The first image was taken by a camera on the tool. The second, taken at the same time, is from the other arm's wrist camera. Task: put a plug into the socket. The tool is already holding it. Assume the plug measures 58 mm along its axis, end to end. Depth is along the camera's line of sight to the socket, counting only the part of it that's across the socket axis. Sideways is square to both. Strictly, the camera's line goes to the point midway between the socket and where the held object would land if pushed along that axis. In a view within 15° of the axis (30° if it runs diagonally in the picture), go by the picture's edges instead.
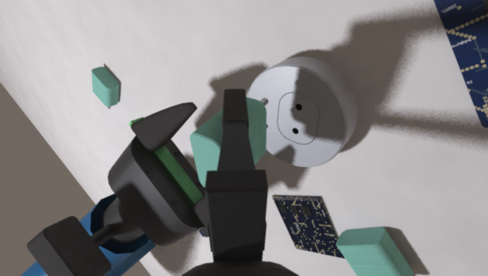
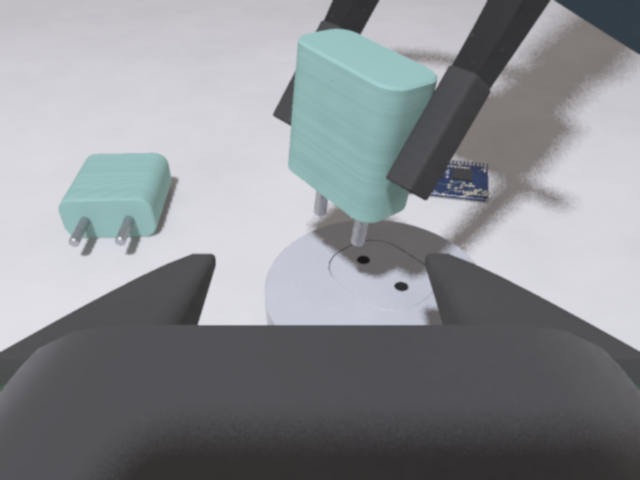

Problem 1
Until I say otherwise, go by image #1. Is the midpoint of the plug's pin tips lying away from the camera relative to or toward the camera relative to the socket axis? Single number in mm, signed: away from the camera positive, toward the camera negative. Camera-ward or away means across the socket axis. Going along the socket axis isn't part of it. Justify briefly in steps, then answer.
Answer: Image #1: tip at (265, 113), socket at (297, 119)
Image #2: tip at (338, 227), socket at (381, 272)
Let g be the gap along the axis, d the offset away from image #1's camera, and s the offset downward in image #1
s ≈ -16.0 mm
In image #1 it looks 12.4 mm out along the axis: 0.6 g + 0.8 d + 0.06 s = 12.4
In image #2 it looks 13.5 mm out along the axis: 0.76 g - 0.64 d + 0.09 s = 13.5
Solving: g = 20.7 mm, d = 1.2 mm
=> +1.2
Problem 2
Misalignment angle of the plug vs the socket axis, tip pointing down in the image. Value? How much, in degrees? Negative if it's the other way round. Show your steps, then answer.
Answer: Tip at (265, 113)
50 mm back along its center line: (218, 158)
If it were straight, that would be at (213, 149)
The difference has a component of 10.4 px down in the image
At about 1.9 px/mm, that's 10.4 / 1.9 = 5.5 mm
Its back end leans asin(5.5 / 50) = 6° that way, so its tip points up in the image
=> -6
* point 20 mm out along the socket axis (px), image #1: (282, 131)
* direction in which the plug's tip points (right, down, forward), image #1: [0.56, -0.55, 0.62]
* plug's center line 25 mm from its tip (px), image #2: (348, 162)
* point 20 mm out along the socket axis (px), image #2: (385, 227)
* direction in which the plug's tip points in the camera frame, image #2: [-0.11, 0.77, 0.63]
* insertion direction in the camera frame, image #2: [0.00, 0.78, 0.62]
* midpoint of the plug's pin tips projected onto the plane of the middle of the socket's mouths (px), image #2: (337, 274)
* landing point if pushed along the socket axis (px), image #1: (281, 102)
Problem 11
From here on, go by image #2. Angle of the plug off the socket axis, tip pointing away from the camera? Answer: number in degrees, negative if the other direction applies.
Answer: +1
